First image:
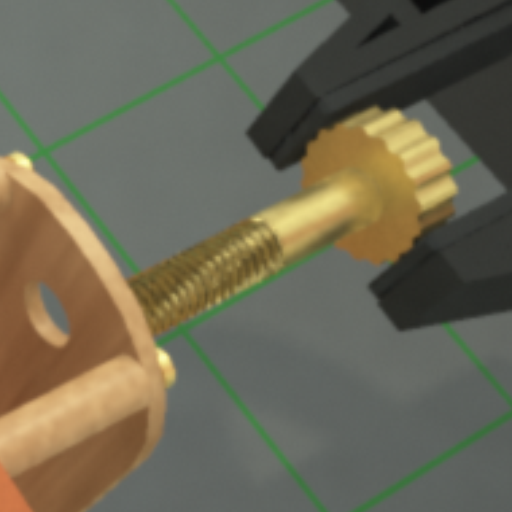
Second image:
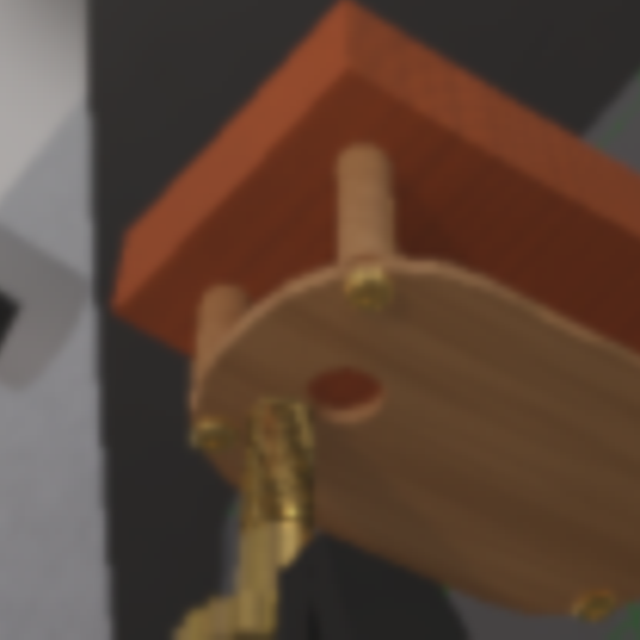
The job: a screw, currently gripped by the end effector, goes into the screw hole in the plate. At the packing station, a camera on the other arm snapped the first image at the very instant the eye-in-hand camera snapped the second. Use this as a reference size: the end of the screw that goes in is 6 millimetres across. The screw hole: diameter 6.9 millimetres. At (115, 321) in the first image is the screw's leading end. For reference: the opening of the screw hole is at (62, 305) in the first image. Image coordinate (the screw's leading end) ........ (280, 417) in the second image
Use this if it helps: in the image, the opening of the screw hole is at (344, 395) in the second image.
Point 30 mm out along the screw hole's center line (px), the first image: (313, 177)
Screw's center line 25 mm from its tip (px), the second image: (274, 617)
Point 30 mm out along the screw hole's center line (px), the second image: (350, 638)
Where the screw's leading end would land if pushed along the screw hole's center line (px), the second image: (281, 407)
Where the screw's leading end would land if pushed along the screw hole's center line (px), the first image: (101, 328)
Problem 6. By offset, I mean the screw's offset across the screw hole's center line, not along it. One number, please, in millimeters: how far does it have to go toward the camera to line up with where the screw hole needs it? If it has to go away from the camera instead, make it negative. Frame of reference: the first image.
-4.5 mm
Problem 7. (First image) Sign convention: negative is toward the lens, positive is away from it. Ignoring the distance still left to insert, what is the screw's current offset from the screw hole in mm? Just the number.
-4.5
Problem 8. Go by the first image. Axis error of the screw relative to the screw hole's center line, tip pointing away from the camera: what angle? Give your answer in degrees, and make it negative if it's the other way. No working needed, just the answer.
0.0
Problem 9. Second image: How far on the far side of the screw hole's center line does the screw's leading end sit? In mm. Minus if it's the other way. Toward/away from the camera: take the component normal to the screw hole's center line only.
1.5
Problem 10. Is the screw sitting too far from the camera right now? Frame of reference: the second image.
Yes
